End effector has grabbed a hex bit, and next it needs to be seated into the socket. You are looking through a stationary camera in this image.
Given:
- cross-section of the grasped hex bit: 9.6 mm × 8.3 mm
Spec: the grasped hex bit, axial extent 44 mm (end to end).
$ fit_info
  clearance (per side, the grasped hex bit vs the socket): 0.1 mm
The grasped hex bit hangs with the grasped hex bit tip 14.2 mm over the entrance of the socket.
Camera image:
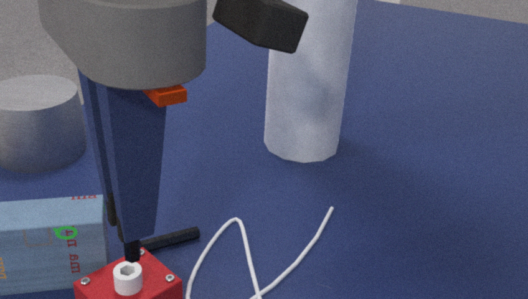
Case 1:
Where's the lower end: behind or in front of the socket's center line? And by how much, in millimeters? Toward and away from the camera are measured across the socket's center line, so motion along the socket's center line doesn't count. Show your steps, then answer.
Lower end at [133, 258], socket at [127, 270]
Gap along the axis ≈ 14.2 mm
Pushed straight in, it lands at [134, 276]
Its miss has a component of 7.4 px toward the viewer
Scale that way ≈ 1.14 px/mm
Offset = 7.4 / 1.14 = 6.5 mm
=> 6.5 mm in front
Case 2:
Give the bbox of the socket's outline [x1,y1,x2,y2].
[120, 265, 134, 275]
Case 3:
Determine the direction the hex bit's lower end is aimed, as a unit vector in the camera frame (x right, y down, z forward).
[-0.05, 0.87, 0.49]
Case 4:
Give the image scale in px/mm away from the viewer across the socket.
1.1
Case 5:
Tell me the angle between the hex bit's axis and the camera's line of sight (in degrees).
50
